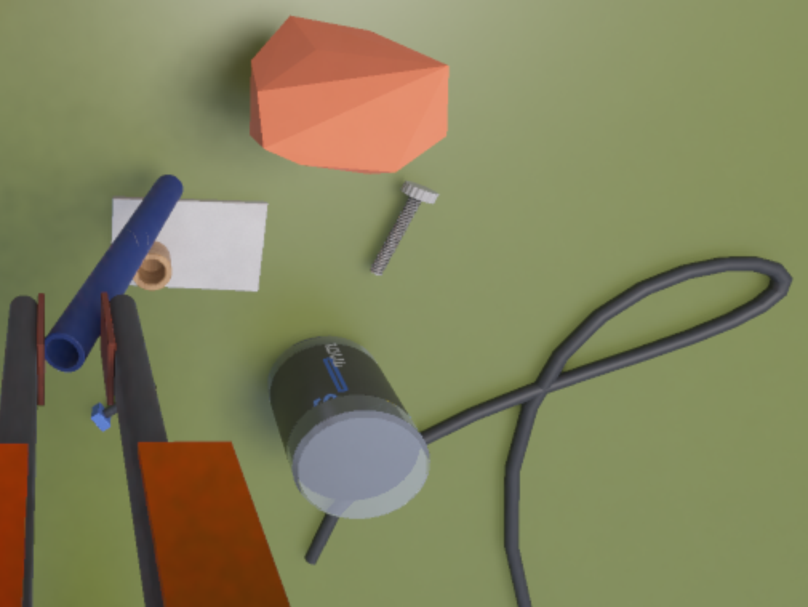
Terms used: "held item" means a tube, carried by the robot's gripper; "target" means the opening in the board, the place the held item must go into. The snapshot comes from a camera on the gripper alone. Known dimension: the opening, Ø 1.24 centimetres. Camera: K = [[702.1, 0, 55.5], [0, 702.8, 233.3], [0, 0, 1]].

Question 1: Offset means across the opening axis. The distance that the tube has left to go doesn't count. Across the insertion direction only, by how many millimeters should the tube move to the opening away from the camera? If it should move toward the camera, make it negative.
+41.1 mm
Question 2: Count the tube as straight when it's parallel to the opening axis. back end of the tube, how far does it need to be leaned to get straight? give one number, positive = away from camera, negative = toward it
-2°
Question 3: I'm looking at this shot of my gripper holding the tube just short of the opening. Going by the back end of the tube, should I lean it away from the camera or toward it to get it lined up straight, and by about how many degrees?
Toward the camera, 2°
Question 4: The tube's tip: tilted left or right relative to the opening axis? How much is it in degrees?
right, 15°
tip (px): [168, 188]
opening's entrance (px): [151, 272]
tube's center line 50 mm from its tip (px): [138, 235]
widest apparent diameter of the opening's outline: 28 px
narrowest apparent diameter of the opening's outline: 25 px
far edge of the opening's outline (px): [152, 285]
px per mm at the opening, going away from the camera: 2.0
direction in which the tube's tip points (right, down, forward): [0.35, -0.39, 0.85]
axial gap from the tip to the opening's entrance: 8.2 mm
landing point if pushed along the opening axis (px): [167, 182]
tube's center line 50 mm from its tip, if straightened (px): [174, 229]
